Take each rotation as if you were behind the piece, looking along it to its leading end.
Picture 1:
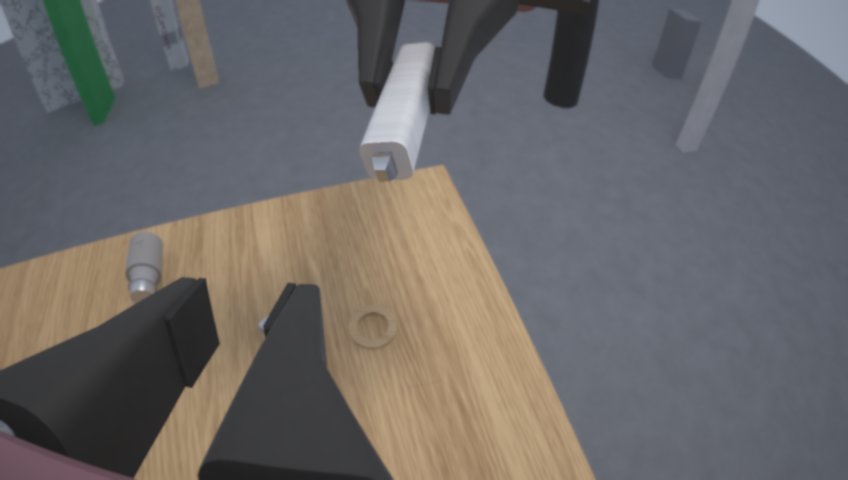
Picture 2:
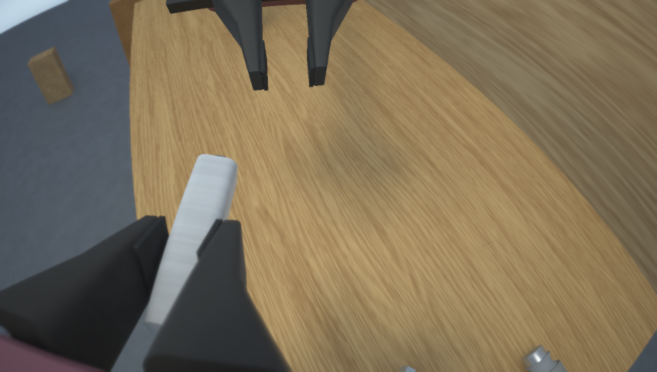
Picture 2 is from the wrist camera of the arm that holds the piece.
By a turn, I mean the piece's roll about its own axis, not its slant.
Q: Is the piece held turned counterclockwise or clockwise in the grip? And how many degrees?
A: Clockwise, 12 deg
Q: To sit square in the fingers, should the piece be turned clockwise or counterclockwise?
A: Counterclockwise
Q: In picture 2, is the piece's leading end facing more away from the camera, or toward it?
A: Away
